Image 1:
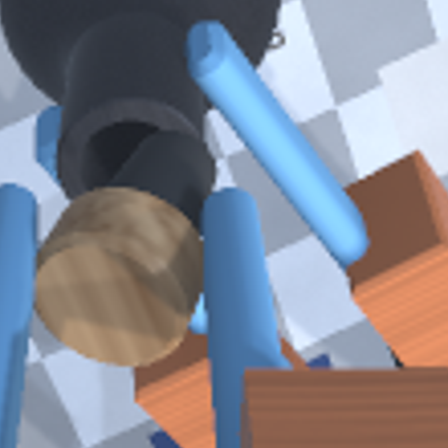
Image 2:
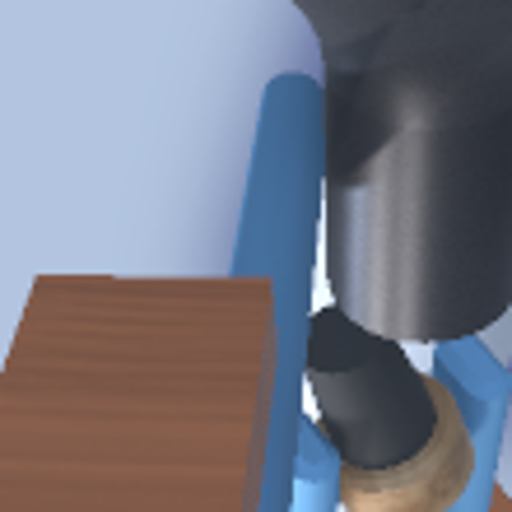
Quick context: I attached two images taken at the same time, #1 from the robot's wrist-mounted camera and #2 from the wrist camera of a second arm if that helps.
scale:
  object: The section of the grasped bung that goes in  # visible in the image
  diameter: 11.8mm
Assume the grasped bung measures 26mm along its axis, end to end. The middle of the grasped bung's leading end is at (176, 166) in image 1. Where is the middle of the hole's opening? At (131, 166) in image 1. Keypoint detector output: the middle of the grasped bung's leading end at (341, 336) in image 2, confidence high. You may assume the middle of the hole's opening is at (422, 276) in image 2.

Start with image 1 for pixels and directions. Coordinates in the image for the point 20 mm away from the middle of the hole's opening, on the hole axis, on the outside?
(127, 257)

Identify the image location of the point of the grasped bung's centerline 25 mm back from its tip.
(106, 301)

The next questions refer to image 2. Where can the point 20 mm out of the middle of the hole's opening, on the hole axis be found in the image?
(417, 411)

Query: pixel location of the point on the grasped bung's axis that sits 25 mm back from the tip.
(403, 467)

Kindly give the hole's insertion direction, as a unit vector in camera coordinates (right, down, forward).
[0.03, -0.85, -0.53]

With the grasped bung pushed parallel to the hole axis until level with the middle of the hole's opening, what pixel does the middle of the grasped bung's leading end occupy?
(340, 255)

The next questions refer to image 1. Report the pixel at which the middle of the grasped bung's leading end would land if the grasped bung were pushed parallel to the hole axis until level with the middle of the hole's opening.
(175, 119)

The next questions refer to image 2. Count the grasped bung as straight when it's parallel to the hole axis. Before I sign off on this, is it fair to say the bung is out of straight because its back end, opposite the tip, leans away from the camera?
Yes

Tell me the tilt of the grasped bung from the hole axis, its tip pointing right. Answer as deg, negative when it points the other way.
-16

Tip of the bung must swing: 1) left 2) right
2

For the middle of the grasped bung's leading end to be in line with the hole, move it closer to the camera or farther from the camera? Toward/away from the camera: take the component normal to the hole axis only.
closer

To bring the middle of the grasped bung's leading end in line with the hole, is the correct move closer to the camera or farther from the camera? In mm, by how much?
closer, 2.7 mm
